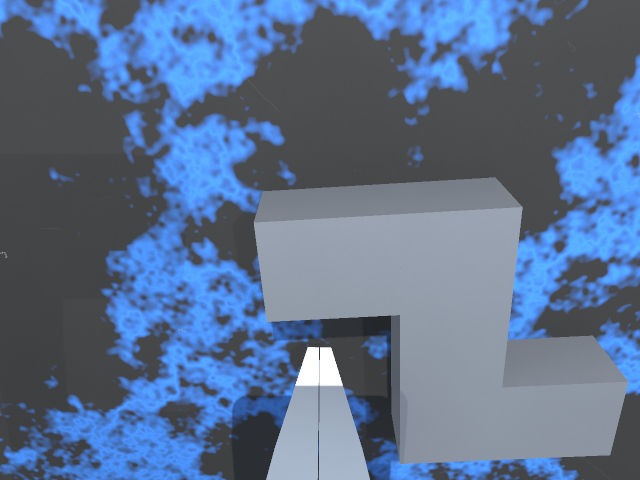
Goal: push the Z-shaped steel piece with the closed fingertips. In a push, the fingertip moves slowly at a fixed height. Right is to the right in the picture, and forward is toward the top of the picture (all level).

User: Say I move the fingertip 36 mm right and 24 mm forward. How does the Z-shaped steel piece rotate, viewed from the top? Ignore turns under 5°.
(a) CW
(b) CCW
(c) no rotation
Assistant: c

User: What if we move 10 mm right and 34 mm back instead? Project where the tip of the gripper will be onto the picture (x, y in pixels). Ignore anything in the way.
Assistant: (350, 457)

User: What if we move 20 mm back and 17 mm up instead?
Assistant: (318, 470)

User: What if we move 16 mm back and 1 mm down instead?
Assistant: (319, 411)

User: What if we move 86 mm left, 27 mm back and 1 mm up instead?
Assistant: (34, 441)

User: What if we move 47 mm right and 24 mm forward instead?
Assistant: (500, 298)
